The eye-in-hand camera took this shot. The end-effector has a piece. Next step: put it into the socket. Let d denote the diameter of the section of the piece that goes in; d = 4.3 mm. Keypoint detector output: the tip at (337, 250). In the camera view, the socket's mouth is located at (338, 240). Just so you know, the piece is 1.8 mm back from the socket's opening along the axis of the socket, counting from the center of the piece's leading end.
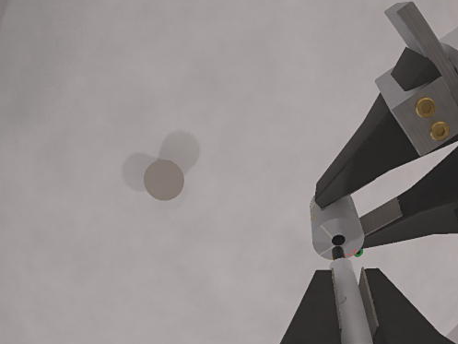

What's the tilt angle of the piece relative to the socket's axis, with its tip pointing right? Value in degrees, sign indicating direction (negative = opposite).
-1
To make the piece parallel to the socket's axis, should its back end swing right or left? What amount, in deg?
Left, 1°
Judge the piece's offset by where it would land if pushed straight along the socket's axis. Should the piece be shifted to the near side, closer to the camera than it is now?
Yes
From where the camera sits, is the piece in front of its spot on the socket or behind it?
behind
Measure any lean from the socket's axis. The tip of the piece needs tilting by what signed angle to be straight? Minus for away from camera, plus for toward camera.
-2°
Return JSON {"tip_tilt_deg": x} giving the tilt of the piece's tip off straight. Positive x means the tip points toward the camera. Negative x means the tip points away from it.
{"tip_tilt_deg": 2}
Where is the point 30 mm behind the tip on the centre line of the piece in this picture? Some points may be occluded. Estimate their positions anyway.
(350, 316)
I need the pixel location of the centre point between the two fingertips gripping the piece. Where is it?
(345, 282)
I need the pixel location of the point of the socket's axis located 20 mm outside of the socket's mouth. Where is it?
(345, 278)
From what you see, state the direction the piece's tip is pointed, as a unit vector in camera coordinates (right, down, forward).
[-0.02, -0.41, 0.91]
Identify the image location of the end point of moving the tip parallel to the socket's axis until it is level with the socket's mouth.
(336, 247)
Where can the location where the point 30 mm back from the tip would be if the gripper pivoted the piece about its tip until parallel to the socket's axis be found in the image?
(348, 315)
